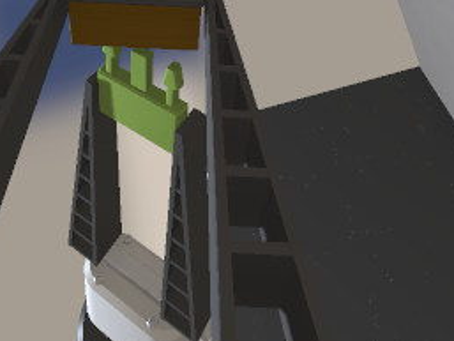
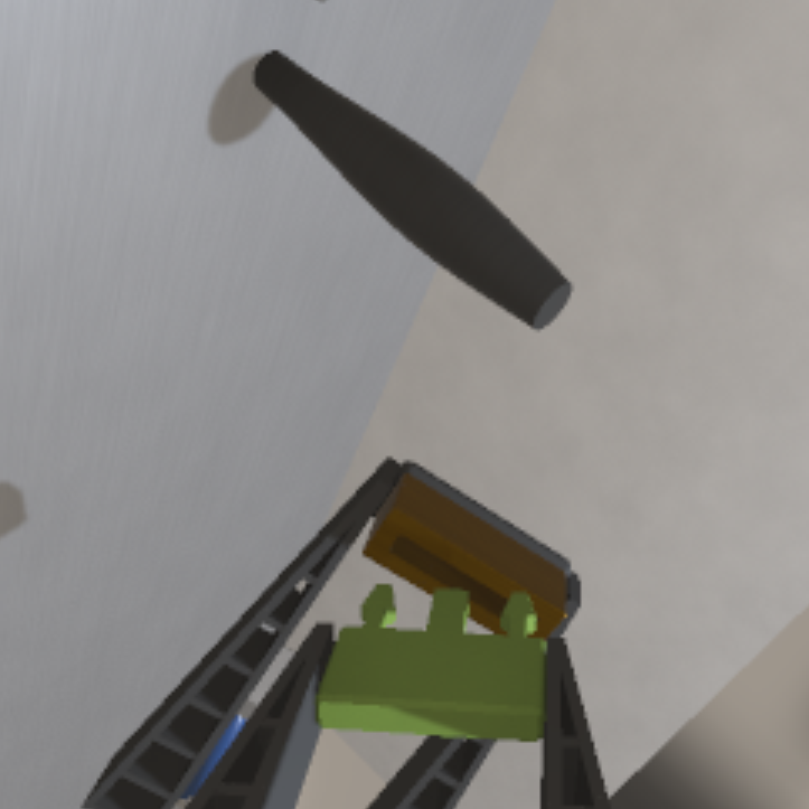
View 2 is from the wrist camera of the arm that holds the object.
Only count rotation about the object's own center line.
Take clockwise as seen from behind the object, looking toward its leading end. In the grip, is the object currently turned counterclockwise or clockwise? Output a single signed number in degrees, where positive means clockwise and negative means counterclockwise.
0
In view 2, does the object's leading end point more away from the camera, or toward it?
away
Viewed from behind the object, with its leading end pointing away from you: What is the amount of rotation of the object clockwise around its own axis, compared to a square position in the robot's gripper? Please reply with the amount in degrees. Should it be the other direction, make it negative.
0
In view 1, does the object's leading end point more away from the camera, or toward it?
toward
